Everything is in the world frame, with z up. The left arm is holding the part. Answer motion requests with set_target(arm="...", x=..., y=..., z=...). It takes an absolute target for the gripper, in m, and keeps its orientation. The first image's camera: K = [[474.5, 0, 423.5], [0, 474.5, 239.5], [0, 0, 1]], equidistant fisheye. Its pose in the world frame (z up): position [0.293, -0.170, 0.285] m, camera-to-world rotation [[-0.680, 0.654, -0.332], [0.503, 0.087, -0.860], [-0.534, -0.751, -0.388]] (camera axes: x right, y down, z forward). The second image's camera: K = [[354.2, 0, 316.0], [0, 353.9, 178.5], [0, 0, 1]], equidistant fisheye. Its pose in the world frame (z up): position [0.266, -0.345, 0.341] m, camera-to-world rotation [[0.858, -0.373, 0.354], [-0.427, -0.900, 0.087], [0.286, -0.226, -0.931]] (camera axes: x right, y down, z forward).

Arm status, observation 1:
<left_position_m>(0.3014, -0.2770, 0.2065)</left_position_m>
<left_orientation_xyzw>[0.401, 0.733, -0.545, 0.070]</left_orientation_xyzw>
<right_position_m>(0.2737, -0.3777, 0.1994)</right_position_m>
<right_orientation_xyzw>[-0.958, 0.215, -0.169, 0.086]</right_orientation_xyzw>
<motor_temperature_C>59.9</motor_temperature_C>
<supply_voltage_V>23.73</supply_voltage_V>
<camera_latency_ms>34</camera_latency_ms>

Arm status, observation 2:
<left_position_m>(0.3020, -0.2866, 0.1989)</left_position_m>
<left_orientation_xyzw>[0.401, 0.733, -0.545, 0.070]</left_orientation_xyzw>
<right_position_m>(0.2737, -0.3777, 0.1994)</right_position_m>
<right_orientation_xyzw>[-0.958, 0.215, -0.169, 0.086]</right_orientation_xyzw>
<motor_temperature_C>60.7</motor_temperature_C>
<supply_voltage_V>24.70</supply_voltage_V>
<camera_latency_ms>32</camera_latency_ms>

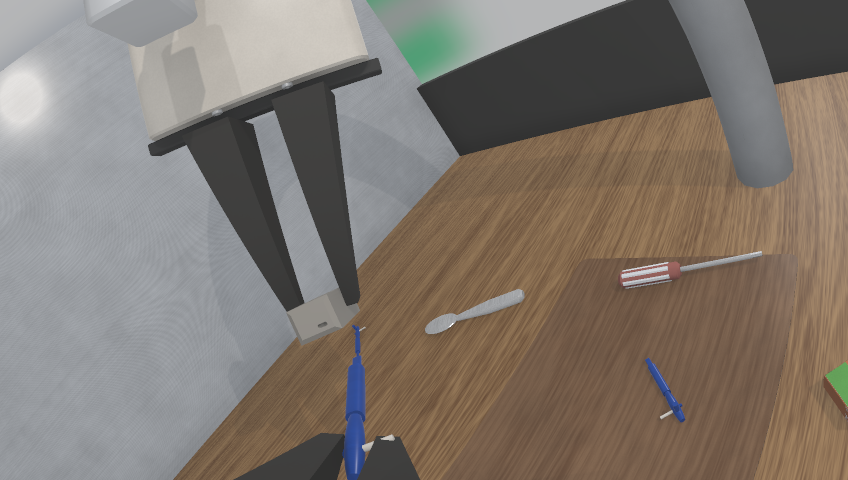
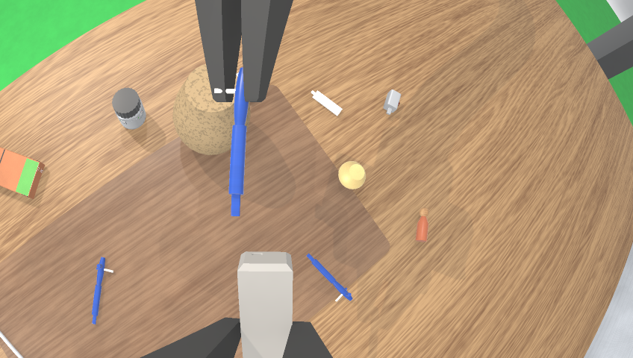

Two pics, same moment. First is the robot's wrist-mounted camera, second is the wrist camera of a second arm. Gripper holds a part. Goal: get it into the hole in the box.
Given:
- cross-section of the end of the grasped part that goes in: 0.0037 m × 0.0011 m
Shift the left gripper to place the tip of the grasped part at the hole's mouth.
set_target(arm="left", x=0.3022, y=-0.3041, z=0.2113)
